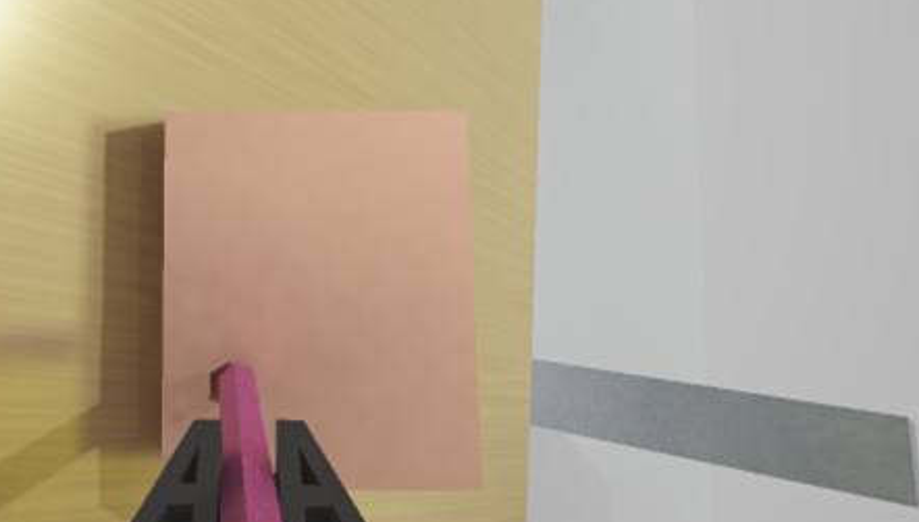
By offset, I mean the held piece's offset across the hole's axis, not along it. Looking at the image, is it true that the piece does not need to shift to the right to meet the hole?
Yes

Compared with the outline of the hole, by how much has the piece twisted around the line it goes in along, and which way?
Anticlockwise, 13°.

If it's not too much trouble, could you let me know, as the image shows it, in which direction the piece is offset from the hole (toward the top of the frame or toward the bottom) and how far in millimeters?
Toward the top of the frame, 1.3 mm

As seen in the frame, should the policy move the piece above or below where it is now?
Below
